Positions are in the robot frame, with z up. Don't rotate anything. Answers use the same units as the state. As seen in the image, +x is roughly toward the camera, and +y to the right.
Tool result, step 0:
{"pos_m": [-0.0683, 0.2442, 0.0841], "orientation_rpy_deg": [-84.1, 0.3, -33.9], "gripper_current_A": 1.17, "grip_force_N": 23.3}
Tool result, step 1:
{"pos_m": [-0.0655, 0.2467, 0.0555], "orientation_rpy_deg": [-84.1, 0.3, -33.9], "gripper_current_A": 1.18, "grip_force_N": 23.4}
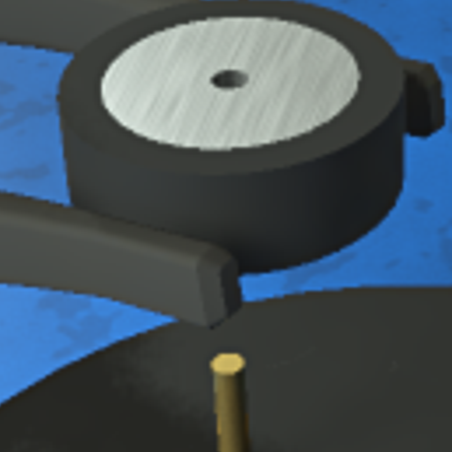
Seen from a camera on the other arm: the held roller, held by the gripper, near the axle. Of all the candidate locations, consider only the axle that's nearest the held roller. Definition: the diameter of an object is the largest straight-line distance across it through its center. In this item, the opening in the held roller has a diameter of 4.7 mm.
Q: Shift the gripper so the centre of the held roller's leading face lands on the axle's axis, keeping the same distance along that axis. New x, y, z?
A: [-0.0600, 0.2443, 0.0555]
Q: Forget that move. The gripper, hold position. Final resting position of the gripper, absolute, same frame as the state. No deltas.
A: [-0.0655, 0.2467, 0.0555]
